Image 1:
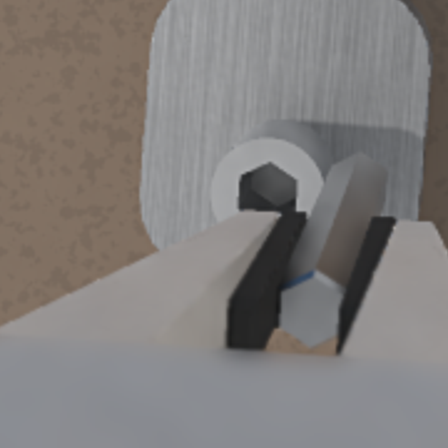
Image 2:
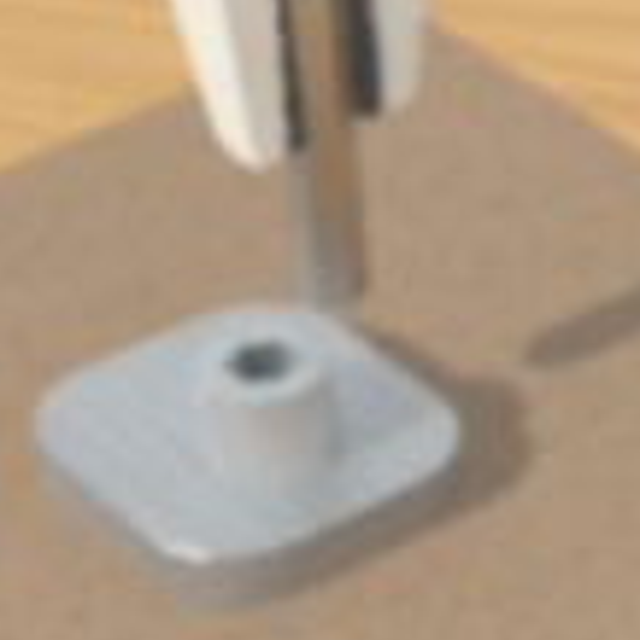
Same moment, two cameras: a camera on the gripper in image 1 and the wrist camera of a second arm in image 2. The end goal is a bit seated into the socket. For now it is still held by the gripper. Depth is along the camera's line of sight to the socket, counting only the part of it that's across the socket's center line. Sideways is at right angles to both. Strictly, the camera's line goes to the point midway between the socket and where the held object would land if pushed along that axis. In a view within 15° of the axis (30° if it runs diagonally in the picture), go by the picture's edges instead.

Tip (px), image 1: (359, 181)
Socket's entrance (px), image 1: (267, 194)
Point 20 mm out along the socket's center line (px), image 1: (222, 266)
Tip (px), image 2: (333, 294)
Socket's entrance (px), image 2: (262, 361)
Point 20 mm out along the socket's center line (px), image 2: (234, 137)
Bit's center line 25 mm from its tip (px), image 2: (308, 15)
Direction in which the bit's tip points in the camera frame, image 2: [0.05, 0.79, 0.61]
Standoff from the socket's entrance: 1.4 mm
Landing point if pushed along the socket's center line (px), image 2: (335, 309)
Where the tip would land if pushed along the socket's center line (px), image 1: (360, 177)
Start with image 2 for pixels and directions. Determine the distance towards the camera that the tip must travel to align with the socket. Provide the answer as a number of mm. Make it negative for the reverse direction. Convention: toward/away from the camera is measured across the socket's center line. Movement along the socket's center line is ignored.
6.2
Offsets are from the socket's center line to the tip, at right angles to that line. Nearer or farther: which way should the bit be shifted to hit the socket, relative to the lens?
Nearer
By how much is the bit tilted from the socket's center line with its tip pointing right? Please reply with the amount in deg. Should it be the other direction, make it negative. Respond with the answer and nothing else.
-1
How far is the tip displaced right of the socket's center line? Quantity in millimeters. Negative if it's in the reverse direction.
6.0
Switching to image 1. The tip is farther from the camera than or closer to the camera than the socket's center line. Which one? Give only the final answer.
Closer
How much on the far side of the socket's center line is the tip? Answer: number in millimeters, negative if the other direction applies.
-5.3
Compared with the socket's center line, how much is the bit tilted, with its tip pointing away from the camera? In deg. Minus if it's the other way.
-1
